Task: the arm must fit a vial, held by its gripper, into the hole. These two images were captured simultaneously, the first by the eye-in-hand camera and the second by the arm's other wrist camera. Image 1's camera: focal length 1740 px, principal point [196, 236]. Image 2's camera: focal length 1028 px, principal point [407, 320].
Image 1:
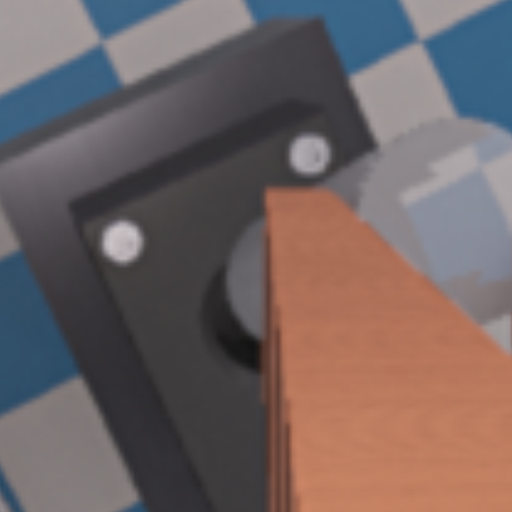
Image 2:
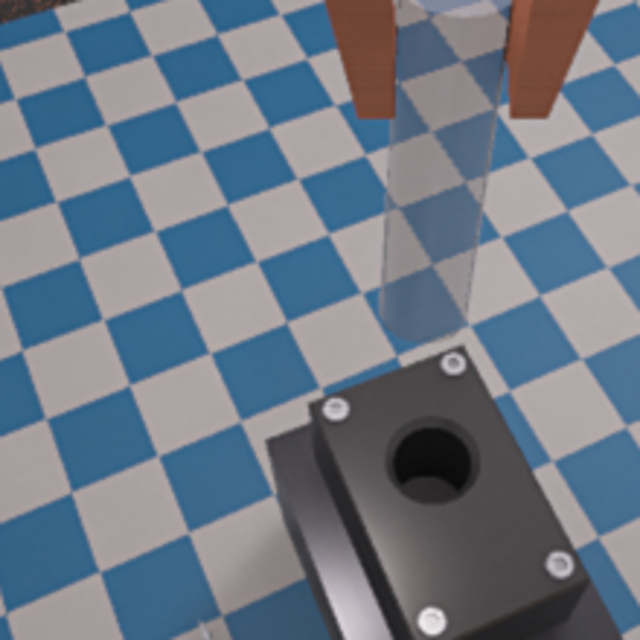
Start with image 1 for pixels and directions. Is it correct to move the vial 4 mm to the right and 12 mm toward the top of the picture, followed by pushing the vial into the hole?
Not yet. That move goes the wrong way. Swing the vial's back end 2° to the left and 12° toward the bottom of the picture, pivoting on its leading end. Move the vial 4 mm to the right and 12 mm toward the bottom of the picture. Then push it straight in.
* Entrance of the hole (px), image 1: [273, 316]
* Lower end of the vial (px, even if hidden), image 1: [295, 280]
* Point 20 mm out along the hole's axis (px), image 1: [293, 339]
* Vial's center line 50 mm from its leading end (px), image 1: [392, 245]
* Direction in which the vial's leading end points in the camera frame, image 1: [-0.14, 0.09, 0.99]
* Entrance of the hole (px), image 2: [432, 459]
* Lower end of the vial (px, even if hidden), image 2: [422, 313]
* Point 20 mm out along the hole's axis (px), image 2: [436, 423]
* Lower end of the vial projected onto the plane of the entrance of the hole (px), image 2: [416, 412]
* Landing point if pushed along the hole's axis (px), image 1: [248, 238]

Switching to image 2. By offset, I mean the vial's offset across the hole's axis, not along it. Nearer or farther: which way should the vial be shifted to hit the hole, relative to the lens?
Nearer

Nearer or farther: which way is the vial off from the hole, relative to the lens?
Farther
